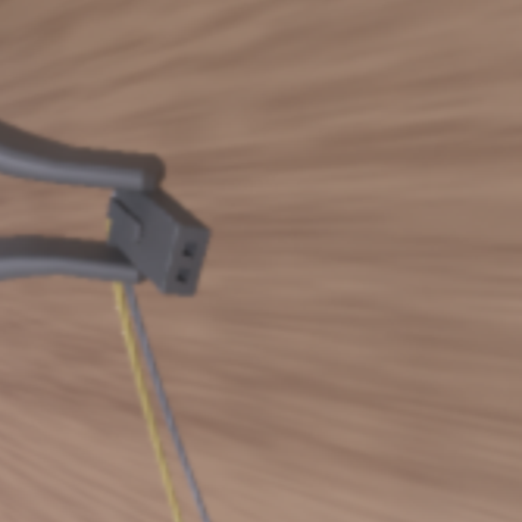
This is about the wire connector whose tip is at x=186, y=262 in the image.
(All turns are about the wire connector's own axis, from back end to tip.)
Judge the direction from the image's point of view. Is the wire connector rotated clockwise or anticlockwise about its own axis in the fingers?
clockwise
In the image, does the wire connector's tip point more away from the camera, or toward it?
toward
